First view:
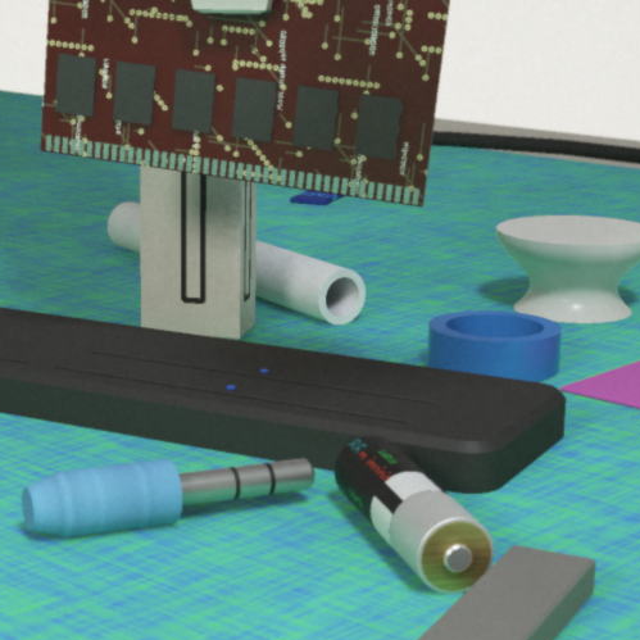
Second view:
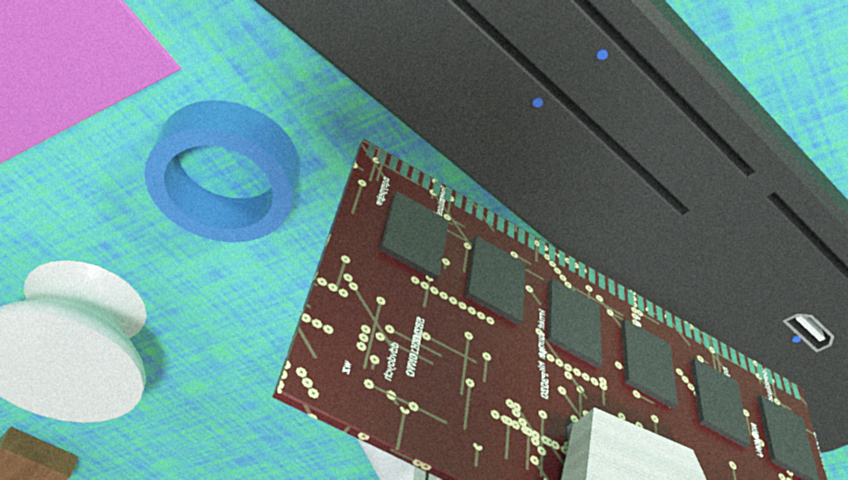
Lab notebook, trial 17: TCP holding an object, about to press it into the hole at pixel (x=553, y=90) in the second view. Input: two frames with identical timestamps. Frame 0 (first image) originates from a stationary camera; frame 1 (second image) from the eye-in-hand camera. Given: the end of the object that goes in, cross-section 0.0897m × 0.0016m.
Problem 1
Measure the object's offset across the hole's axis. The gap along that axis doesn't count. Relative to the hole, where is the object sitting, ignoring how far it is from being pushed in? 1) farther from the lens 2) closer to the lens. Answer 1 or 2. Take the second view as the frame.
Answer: 1
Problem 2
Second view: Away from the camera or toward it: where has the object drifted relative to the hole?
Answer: Away from it
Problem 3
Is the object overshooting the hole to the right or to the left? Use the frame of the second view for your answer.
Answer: right
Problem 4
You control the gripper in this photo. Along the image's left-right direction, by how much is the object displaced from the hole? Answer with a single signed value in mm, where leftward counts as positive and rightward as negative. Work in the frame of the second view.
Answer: -5 mm
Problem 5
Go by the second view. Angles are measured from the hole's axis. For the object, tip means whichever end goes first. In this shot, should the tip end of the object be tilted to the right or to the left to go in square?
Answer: It should be tilted to the left.
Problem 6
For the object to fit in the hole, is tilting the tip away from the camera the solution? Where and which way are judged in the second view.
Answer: No
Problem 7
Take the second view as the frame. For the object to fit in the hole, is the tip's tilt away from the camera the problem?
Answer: Yes
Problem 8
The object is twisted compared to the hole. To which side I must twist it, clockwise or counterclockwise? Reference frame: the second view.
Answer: Clockwise
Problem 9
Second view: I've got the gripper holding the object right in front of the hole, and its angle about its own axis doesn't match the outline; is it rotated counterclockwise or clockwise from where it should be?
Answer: It's rotated 14° counterclockwise from where it should be.
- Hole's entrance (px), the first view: (256, 375)
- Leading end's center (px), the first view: (226, 177)
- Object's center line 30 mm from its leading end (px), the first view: (238, 46)
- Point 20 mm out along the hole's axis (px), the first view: (257, 291)
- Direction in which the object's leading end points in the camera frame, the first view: [-0.07, 0.93, 0.35]
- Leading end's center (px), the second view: (594, 273)
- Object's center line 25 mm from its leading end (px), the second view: (598, 381)
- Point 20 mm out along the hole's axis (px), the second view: (556, 152)
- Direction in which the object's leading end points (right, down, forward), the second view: [0.12, -0.60, 0.79]
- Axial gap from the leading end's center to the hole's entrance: 46 mm
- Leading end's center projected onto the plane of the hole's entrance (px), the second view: (580, 112)
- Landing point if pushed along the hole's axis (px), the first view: (225, 371)
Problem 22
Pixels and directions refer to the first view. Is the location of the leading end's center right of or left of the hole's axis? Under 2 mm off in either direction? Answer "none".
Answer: Left
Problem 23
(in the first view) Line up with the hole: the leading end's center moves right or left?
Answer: Right
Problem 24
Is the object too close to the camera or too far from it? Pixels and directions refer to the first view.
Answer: Too far
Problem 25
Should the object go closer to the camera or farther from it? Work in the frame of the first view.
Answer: Closer
